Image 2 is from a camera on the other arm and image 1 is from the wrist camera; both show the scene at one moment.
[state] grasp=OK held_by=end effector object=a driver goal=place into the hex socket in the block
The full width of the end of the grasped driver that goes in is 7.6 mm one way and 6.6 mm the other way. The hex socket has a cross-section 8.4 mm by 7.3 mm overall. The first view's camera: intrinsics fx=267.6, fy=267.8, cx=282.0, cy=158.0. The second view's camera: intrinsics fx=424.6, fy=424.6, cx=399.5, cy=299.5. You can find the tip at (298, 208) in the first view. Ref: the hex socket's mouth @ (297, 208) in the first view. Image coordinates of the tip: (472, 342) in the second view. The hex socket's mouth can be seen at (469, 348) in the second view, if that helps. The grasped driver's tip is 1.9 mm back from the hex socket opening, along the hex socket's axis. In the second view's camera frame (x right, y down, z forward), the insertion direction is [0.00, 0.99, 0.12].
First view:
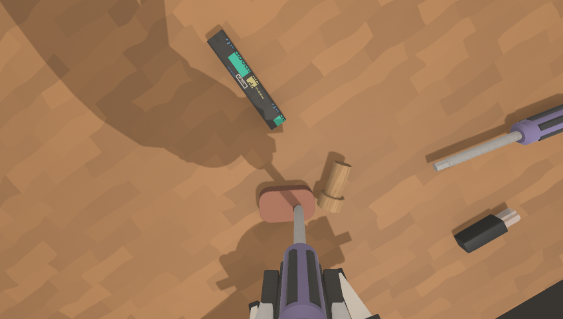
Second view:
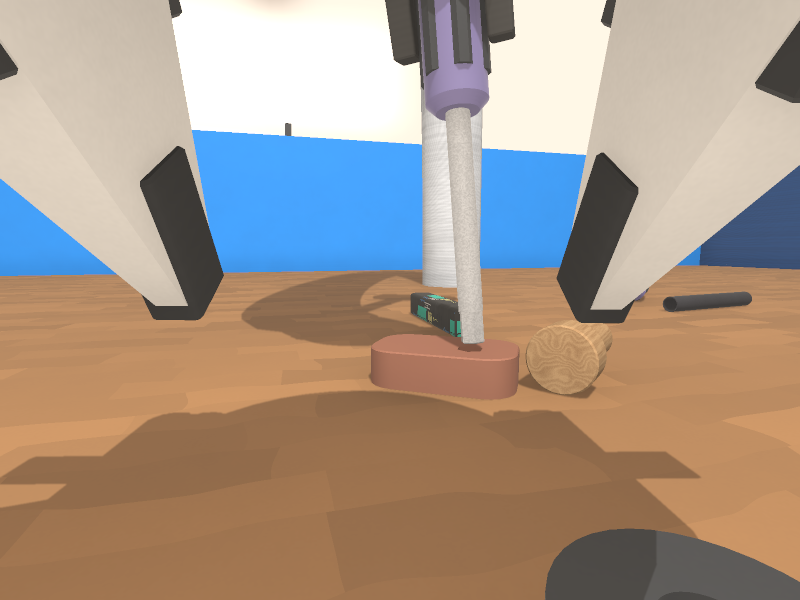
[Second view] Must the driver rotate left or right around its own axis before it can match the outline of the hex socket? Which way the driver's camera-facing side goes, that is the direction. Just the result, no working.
Left

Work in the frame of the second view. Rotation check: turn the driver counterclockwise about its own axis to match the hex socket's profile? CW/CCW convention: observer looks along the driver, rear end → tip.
No

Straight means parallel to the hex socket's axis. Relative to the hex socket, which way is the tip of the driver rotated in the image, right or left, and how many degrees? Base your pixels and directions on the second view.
Right, 5 degrees

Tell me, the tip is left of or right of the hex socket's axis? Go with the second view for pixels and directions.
Right

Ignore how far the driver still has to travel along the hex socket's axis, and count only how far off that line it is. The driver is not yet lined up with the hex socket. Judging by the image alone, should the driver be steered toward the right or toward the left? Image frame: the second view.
Toward the left

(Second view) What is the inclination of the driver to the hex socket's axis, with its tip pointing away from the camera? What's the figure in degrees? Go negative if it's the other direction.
-4

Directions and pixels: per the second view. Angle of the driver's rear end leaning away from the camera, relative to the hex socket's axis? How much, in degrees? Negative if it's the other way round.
4
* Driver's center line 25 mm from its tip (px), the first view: (299, 221)
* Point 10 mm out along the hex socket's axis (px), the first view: (298, 214)
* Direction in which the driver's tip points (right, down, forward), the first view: [0.05, -0.19, 0.98]
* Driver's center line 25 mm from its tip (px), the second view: (467, 263)
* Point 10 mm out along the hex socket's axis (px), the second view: (470, 317)
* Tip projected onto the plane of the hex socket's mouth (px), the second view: (472, 348)
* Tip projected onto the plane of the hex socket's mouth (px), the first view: (298, 207)
